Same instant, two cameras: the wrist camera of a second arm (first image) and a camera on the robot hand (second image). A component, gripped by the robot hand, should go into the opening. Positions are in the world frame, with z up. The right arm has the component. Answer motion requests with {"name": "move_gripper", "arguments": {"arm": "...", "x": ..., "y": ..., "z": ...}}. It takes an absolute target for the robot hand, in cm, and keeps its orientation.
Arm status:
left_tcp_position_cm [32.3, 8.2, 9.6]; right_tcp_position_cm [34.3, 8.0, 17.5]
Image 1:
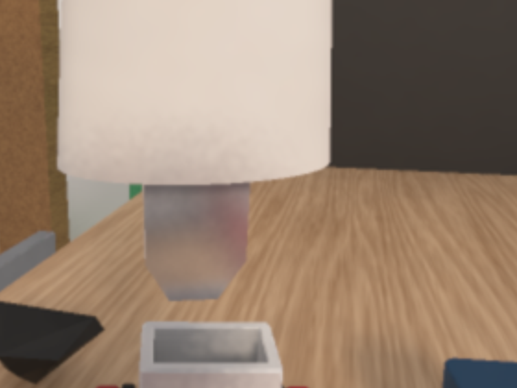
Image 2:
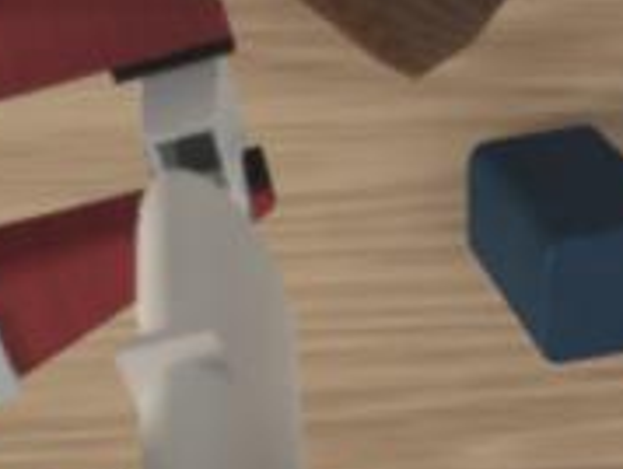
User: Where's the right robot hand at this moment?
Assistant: [34.3, 8.0, 17.5]
